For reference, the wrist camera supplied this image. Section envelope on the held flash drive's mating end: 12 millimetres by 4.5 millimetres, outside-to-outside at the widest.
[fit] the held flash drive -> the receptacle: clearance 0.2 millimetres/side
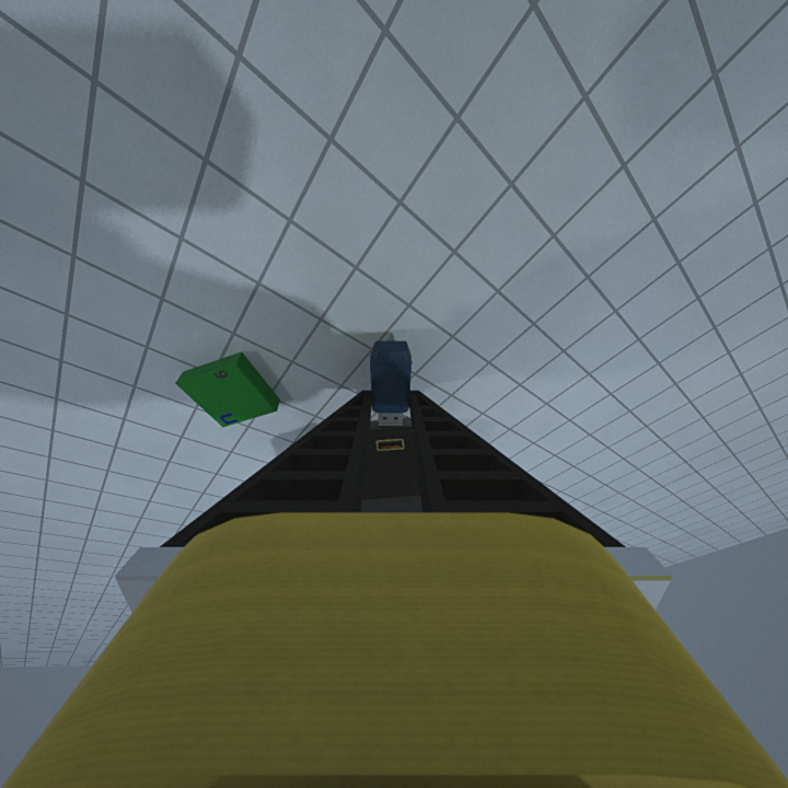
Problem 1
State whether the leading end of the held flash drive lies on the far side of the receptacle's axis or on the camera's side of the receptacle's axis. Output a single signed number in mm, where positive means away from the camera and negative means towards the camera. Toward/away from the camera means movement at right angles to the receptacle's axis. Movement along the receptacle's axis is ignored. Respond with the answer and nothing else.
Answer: 5
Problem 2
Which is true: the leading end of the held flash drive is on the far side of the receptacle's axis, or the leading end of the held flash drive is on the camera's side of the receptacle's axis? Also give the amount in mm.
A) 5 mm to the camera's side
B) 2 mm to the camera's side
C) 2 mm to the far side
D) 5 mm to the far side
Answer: D
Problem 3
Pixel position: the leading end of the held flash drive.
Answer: (390, 422)
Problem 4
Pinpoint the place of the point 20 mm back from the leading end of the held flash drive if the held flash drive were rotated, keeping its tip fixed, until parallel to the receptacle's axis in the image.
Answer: (390, 393)
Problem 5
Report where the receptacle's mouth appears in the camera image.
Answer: (390, 444)
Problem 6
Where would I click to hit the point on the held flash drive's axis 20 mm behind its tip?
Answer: (390, 393)
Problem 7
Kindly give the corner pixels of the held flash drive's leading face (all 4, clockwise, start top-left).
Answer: (378, 419), (402, 419), (402, 426), (378, 426)
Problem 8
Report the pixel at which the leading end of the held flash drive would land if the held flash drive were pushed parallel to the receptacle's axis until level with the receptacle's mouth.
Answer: (390, 436)
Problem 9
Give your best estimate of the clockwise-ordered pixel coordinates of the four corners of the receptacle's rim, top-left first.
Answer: (377, 441), (401, 439), (402, 447), (378, 449)
